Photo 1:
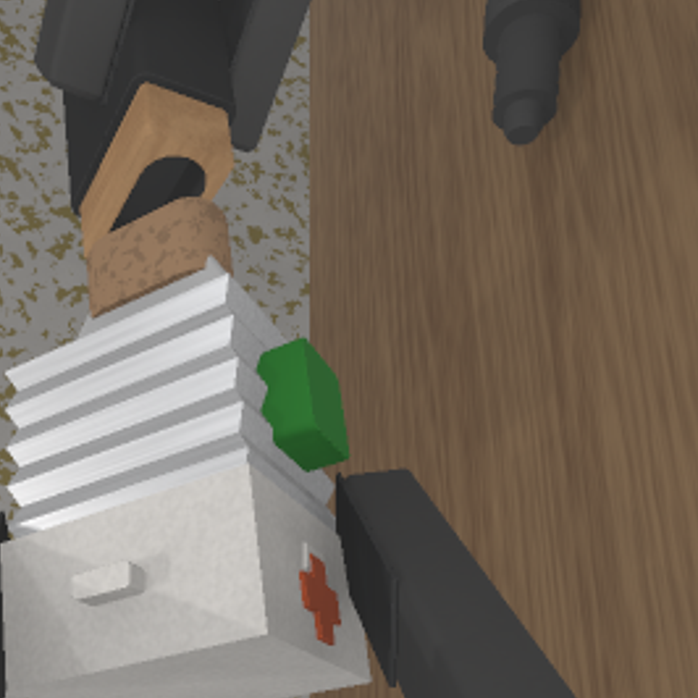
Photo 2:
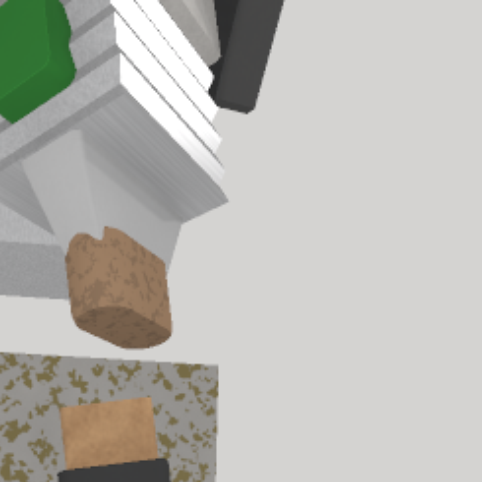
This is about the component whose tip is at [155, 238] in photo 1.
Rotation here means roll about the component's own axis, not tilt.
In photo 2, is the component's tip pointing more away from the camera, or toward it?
Toward

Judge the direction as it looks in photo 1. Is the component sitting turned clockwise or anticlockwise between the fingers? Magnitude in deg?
Anticlockwise, 28 degrees

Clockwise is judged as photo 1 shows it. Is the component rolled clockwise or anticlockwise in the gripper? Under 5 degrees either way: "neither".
Anticlockwise

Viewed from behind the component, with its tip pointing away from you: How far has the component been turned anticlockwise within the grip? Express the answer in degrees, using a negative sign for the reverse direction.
+28
